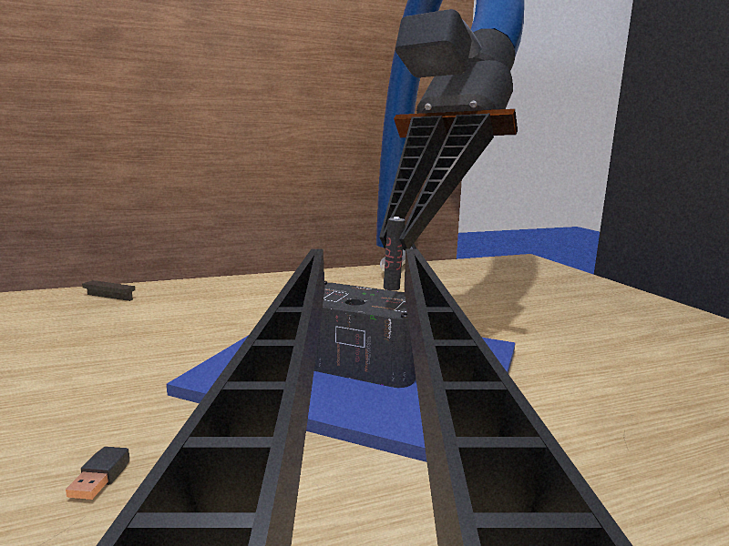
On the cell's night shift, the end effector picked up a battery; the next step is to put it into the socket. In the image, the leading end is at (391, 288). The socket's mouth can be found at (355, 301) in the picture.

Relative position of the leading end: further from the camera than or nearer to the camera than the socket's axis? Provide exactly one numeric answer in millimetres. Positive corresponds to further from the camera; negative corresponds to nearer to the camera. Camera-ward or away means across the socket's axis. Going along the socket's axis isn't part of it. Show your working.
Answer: Leading end at (391, 288), socket at (355, 301)
Gap along the axis ≈ 13.3 mm
Pushed straight in, it lands at (390, 308)
Its miss has a component of 6.0 px nearer to the camera
Scale that way ≈ 0.5 px/mm
Offset = 6.0 / 0.5 = 12.0 mm
Final answer: -12.0
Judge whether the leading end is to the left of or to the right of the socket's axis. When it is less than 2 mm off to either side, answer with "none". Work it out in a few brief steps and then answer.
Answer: Leading end at (391, 288), socket at (355, 301)
Gap along the axis ≈ 13.3 mm
Pushed straight in, it lands at (390, 308)
Its miss has a component of 35.7 px to the right
Scale that way ≈ 1.55 px/mm
Offset = 35.7 / 1.55 = 23.0 mm
Final answer: Right
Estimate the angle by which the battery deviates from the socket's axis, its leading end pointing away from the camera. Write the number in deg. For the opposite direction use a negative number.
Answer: 1
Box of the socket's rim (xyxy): [345, 298, 365, 305]
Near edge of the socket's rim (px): (354, 305)
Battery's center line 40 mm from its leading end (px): (396, 225)
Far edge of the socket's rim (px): (355, 298)
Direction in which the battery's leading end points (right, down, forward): [-0.06, 0.96, 0.28]
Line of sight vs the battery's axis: 72°
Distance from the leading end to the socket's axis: 26.0 mm
